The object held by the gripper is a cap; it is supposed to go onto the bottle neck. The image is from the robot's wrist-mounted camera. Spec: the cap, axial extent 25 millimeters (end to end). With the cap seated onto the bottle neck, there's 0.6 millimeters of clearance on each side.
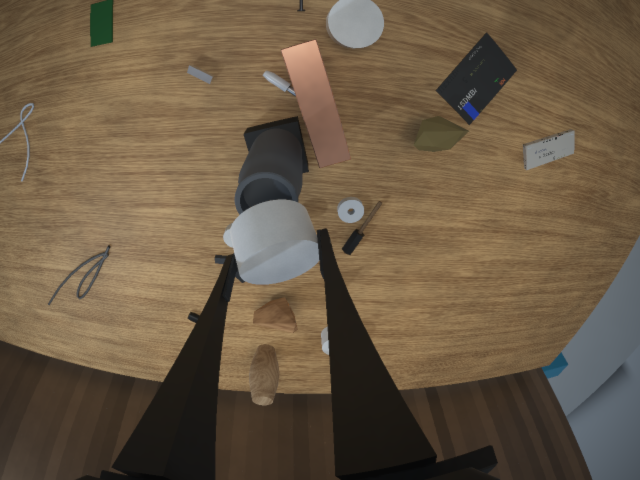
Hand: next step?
Swing the cap's back end 21.7° to the left and 21.4° toward the viewer, pivoting on its leading end. Shift the cap 0.45 cm to the left and 0.21 cm toward the viewer. Then push it straight on.

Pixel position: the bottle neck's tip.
(266, 202)

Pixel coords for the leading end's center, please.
(269, 225)

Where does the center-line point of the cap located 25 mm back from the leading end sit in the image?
(281, 263)

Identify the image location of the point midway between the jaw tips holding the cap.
(276, 244)

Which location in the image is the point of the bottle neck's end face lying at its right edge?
(296, 207)

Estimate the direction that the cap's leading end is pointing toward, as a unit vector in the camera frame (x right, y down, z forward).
[-0.33, -0.82, 0.46]

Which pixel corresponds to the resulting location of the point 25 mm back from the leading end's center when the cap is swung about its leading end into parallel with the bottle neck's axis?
(265, 252)

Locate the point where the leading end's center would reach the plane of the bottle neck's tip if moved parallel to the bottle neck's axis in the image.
(272, 206)

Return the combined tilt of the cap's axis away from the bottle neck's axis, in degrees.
30.1°
